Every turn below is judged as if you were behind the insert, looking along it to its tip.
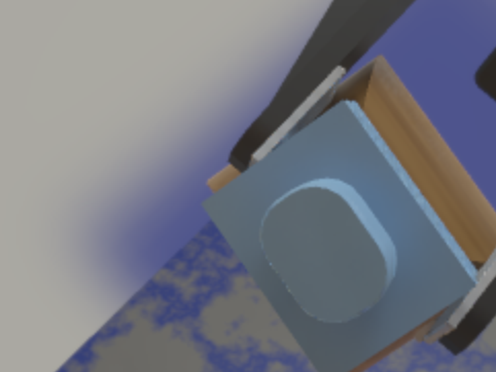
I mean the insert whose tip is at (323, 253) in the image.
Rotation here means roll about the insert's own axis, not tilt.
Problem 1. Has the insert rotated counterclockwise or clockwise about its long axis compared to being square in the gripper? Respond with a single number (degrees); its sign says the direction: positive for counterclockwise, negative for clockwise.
+15
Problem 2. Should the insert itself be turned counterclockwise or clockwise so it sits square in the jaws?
Clockwise
